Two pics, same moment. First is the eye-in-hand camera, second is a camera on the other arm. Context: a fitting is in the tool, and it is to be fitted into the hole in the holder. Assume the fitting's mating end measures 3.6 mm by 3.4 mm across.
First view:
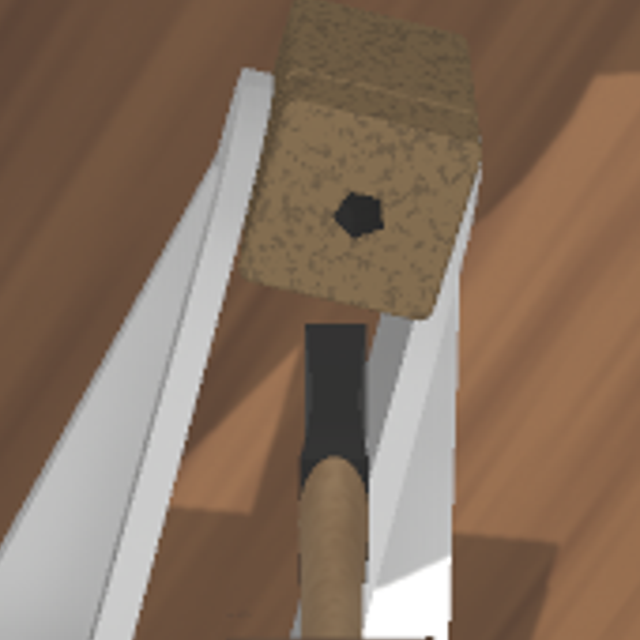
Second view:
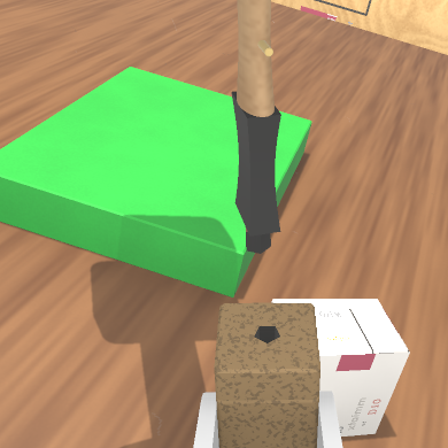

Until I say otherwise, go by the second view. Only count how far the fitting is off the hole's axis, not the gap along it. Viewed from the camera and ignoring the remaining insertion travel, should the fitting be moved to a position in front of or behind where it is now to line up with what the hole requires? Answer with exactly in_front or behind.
behind

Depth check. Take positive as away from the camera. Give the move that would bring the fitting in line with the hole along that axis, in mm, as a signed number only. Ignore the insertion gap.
+2

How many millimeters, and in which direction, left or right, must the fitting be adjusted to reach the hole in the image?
1 mm, right

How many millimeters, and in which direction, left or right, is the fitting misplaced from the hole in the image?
1 mm, left

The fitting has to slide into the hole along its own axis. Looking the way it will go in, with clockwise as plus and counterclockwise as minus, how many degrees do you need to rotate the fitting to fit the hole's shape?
+15°

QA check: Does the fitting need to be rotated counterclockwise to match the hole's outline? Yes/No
No
